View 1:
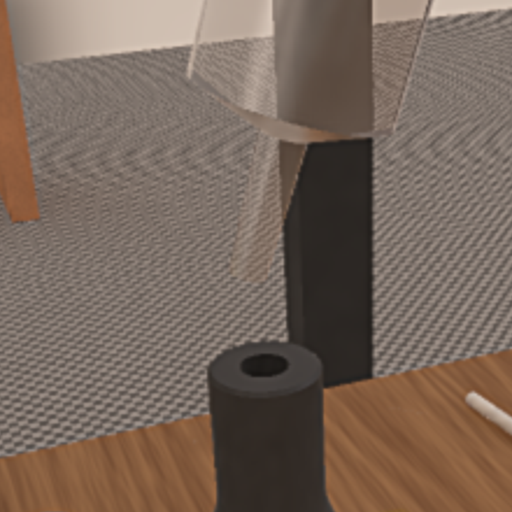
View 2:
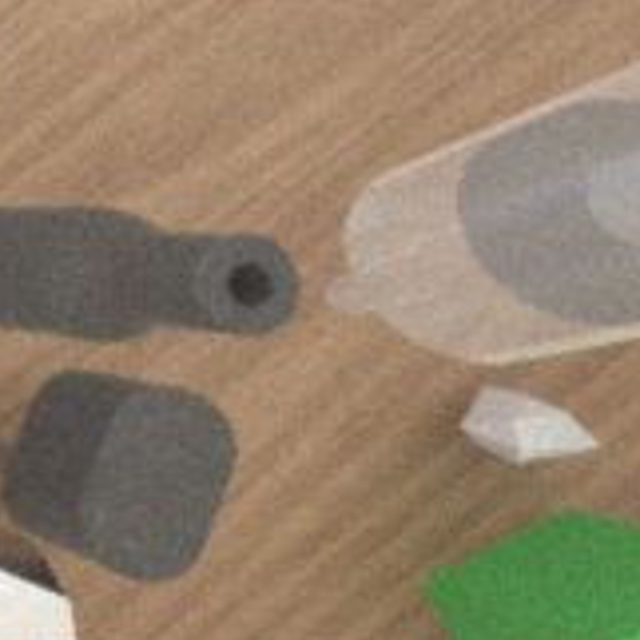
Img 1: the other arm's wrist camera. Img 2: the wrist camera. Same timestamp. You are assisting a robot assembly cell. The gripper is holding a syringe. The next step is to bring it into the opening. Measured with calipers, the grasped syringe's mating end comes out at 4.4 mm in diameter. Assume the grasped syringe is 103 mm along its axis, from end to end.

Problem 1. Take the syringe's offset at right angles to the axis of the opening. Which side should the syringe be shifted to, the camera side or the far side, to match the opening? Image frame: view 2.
The camera side, 2 mm.
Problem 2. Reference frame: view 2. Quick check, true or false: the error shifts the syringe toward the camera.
False
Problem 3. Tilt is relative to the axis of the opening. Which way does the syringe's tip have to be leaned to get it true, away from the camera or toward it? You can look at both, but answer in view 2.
Toward
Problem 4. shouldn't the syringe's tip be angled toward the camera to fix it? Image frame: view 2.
yes
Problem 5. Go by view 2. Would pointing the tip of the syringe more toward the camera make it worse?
No
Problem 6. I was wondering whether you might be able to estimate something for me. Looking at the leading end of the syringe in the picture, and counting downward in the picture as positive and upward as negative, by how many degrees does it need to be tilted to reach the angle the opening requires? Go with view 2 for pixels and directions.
-14°
